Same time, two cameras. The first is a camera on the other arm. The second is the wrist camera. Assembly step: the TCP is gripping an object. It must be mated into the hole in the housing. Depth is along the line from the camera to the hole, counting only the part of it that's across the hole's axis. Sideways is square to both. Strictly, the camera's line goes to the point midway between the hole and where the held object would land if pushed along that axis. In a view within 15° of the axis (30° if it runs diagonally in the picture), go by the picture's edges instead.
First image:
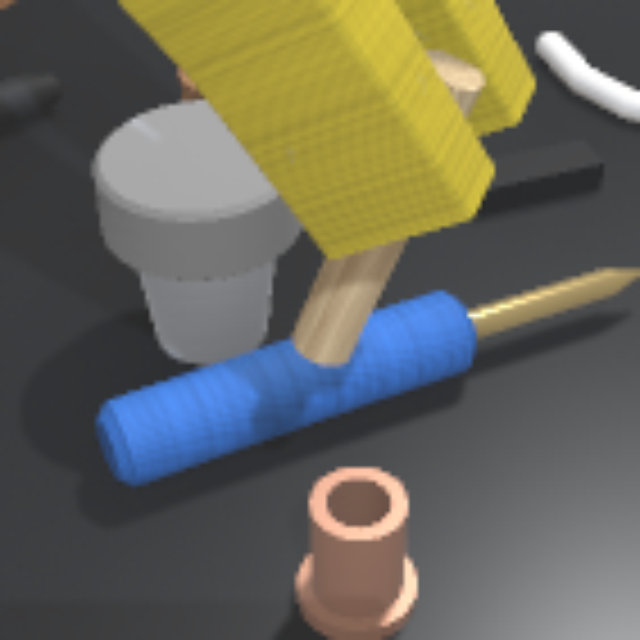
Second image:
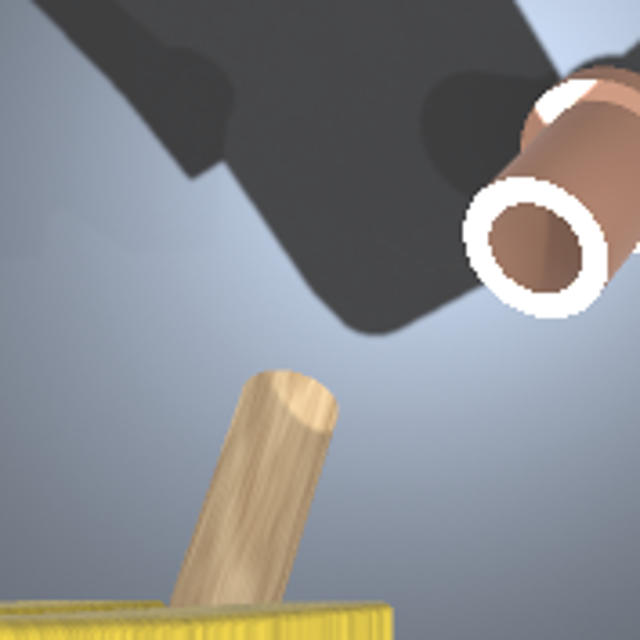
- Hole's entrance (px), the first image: (358, 502)
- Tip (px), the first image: (321, 344)
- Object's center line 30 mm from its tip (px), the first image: (419, 135)
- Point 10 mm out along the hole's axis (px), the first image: (359, 450)
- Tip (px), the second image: (290, 403)
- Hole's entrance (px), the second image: (535, 248)
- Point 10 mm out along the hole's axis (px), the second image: (488, 302)
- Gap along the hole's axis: 32 mm
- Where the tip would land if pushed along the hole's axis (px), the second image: (469, 218)
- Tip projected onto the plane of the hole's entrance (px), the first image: (323, 526)
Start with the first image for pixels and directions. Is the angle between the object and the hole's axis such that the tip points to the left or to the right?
Left
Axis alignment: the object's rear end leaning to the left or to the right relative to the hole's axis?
Right
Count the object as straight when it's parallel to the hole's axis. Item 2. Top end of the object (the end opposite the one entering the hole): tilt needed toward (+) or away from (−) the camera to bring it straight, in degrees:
2°
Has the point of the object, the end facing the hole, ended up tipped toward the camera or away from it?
Toward the camera
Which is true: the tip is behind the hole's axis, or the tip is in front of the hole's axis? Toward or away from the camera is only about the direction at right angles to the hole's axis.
In front
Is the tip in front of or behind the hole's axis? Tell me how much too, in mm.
In front, 4 mm
